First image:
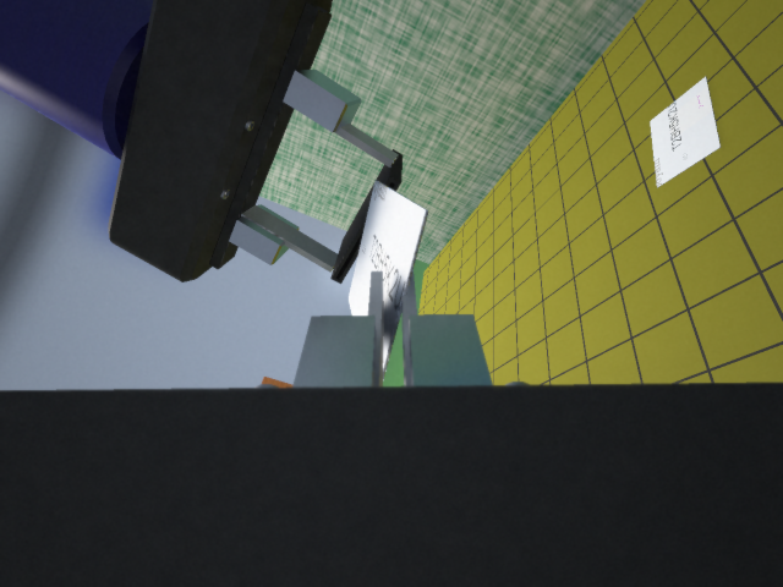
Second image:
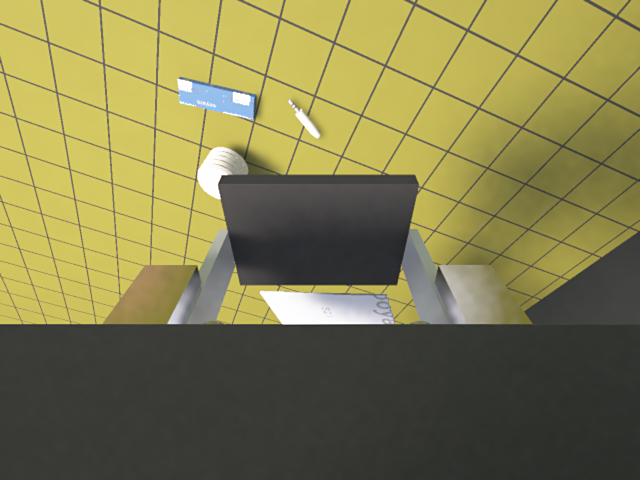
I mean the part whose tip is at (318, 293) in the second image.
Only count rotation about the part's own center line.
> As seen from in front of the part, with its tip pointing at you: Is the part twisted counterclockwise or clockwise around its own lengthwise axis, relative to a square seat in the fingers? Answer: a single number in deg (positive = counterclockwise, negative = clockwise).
+14.8
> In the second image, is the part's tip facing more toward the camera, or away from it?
toward
